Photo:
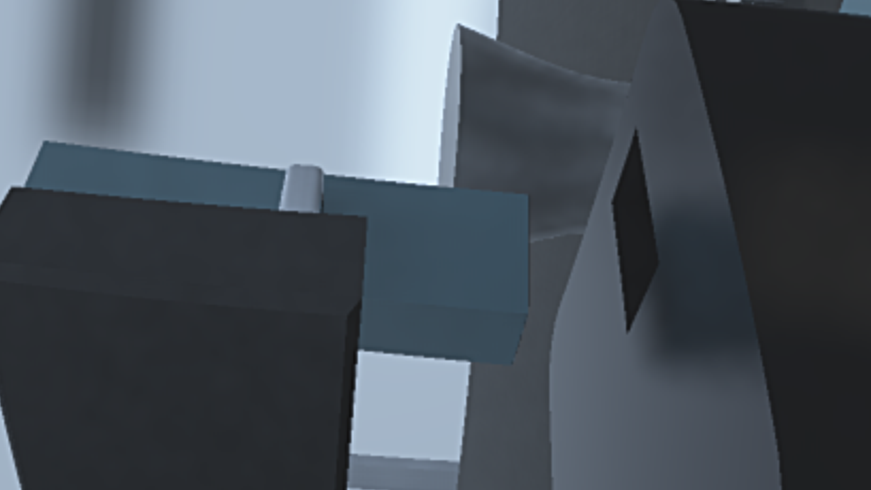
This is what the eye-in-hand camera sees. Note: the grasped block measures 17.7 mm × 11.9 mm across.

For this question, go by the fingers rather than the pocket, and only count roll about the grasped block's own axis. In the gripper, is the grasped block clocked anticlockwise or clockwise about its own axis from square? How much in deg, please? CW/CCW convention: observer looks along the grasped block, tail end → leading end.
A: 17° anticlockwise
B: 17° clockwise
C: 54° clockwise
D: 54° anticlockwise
B
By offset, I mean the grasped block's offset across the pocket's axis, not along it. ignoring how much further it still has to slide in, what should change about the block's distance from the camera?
make it closer
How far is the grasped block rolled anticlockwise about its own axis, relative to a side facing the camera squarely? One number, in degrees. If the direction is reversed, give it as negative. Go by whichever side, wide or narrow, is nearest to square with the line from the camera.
35
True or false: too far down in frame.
True
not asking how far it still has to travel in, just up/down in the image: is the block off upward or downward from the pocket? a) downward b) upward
a
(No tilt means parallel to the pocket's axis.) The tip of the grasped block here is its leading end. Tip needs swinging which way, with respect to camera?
Away from the camera.
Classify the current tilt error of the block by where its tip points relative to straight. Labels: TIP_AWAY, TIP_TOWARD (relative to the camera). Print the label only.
TIP_TOWARD
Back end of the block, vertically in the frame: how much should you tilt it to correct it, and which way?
2°, down
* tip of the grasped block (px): [521, 280]
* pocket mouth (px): [633, 229]
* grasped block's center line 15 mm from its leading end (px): [401, 268]
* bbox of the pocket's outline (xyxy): [611, 125, 659, 335]
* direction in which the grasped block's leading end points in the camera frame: [0.99, 0.10, -0.10]
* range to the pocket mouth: 10.7 cm
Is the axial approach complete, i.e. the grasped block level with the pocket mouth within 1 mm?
no
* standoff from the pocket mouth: 8.6 mm
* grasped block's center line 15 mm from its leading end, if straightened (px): [400, 272]
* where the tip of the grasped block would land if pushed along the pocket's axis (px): [588, 283]
